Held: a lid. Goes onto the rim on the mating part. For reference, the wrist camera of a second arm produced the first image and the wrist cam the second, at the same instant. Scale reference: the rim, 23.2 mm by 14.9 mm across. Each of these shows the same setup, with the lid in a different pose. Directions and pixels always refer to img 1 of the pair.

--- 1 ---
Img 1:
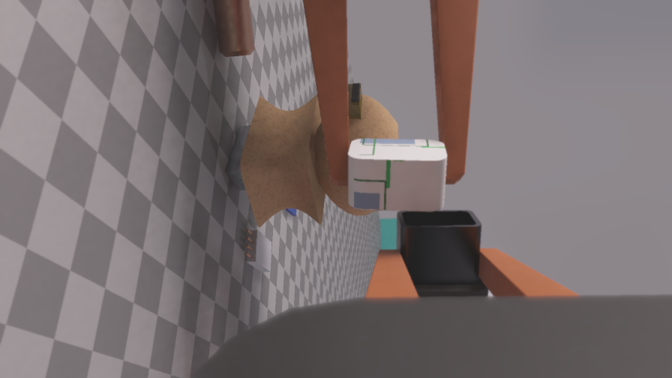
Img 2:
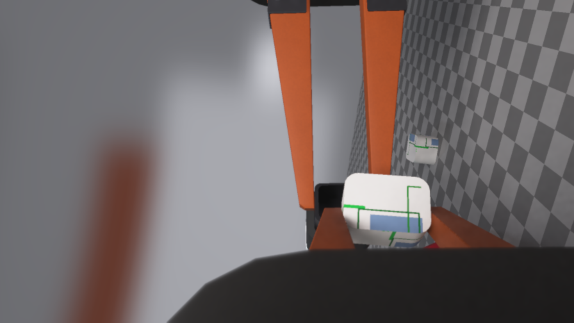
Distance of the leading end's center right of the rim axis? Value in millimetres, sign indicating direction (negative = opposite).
-13
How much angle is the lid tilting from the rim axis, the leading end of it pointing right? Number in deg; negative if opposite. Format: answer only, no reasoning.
-1
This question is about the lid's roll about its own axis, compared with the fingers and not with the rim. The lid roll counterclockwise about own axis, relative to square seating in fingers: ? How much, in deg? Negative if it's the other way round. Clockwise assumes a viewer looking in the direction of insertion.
-5
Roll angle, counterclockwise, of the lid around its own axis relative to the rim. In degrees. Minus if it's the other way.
-5
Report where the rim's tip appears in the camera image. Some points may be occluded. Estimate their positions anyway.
(437, 218)

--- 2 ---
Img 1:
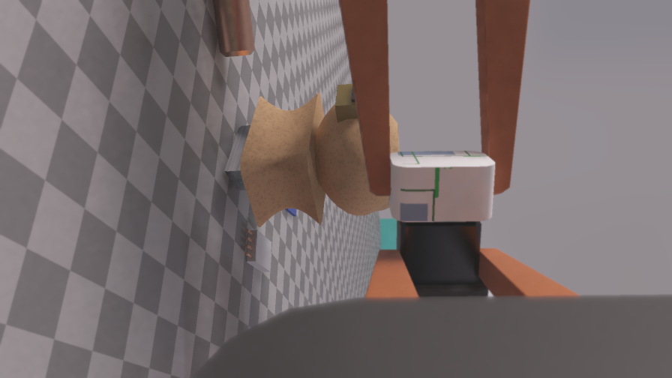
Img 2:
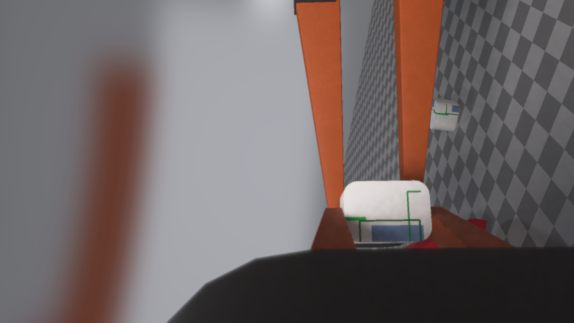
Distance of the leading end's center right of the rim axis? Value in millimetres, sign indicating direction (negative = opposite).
0
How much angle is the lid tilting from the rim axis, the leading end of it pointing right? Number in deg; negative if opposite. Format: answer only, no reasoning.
0
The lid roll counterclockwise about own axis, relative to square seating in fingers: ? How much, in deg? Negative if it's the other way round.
0
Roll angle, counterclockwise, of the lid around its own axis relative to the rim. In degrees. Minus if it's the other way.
0
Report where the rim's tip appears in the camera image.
(437, 218)
